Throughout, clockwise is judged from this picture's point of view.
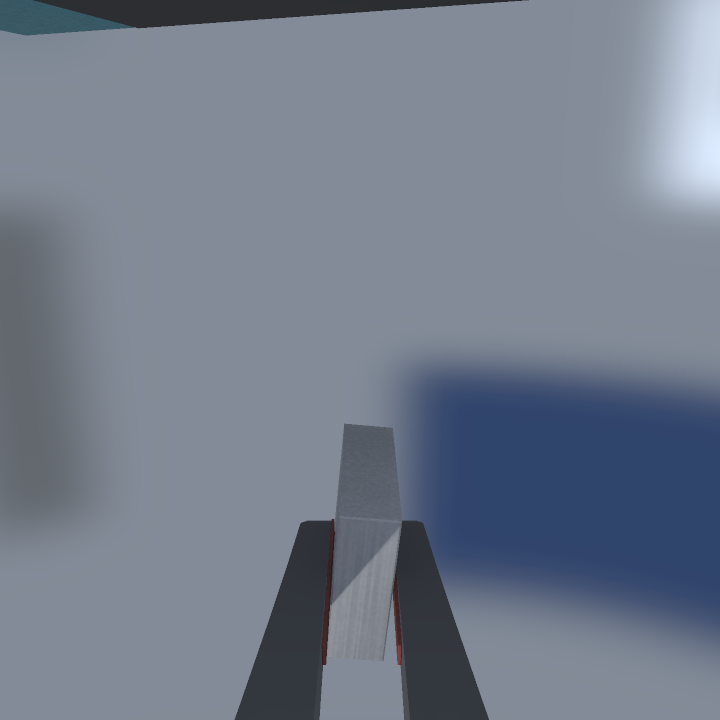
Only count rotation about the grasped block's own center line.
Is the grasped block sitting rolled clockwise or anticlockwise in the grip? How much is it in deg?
clockwise, 6°

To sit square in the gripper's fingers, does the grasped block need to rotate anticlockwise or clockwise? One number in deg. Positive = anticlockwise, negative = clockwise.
6
